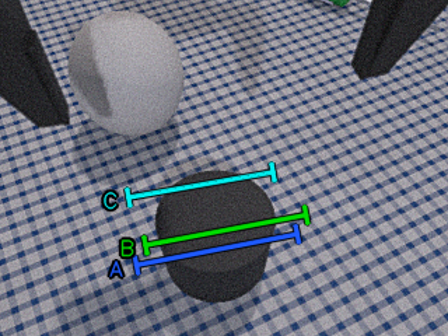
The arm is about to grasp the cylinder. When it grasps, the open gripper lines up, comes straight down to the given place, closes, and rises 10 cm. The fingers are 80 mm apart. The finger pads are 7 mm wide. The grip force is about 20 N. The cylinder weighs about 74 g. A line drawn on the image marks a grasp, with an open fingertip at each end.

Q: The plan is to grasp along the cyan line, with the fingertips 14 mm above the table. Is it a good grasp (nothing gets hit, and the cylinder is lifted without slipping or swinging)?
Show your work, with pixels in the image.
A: Open fingertips: (128, 197) and (273, 172)
Way in: clear.
Between the pads: nothing. They close 6 mm to the side of it.
Answer: No
